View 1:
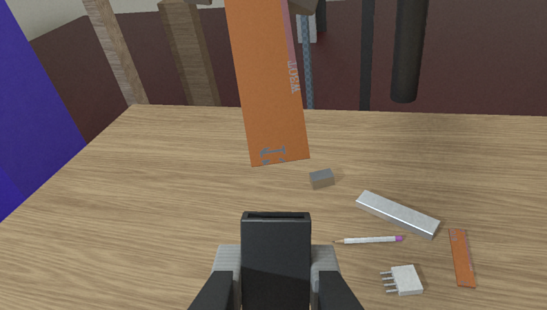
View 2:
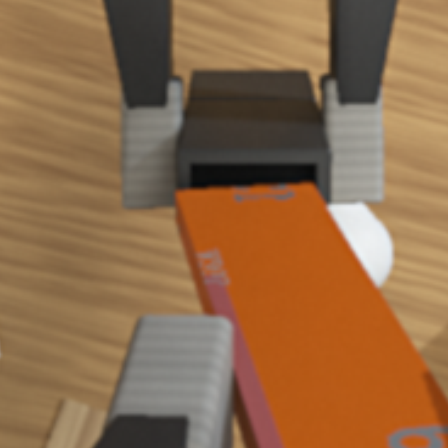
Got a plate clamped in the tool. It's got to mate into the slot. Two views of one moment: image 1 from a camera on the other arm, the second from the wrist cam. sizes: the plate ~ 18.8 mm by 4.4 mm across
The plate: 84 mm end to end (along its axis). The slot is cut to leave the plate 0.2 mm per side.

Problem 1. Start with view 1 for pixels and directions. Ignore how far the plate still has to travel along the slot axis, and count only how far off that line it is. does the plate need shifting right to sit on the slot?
no
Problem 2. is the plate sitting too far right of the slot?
yes
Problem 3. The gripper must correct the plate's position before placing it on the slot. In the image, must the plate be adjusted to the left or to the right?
To the left
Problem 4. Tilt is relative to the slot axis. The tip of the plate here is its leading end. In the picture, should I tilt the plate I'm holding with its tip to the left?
Yes
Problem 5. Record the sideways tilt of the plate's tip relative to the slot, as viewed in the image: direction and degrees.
Right, 9.1°
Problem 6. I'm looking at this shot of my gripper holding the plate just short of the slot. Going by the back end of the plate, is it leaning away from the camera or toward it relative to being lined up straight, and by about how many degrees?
Away from the camera, 4.2°
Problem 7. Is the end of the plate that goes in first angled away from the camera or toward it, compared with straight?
toward
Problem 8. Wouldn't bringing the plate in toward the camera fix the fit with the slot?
No
